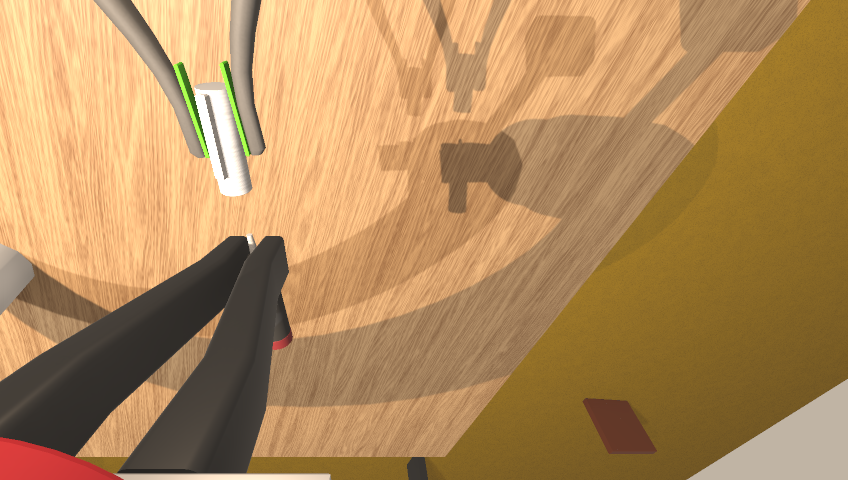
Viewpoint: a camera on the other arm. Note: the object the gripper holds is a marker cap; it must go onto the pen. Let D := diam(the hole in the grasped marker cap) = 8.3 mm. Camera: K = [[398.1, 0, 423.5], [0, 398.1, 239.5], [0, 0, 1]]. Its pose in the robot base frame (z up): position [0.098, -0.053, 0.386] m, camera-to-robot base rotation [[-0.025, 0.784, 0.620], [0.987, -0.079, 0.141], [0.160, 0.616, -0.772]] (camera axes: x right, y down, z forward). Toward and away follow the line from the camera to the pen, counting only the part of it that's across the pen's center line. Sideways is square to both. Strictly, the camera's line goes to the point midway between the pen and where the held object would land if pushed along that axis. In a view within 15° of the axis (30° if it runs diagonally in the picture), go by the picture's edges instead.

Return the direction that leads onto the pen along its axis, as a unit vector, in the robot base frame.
[1.00, 0.00, 0.06]

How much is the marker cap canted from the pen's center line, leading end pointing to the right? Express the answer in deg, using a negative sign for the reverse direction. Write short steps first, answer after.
Leading end at (236, 189)
30 mm back along its center line: (219, 112)
If it were straight, that would be at (214, 112)
The difference has a component of 4.5 px to the right
At about 3.14 px/mm, that's 4.5 / 3.14 = 1.4 mm
Its back end leans asin(1.4 / 30) = 3° that way, so its leading end points to the left
Answer: -3

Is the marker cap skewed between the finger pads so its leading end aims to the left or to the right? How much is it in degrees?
5 degrees left
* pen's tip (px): (249, 234)
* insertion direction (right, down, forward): [-0.02, 0.82, 0.57]
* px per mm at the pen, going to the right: 2.6
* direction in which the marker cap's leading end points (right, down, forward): [-0.06, 0.83, 0.56]
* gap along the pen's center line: 21.2 mm
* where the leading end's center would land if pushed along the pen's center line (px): (249, 234)
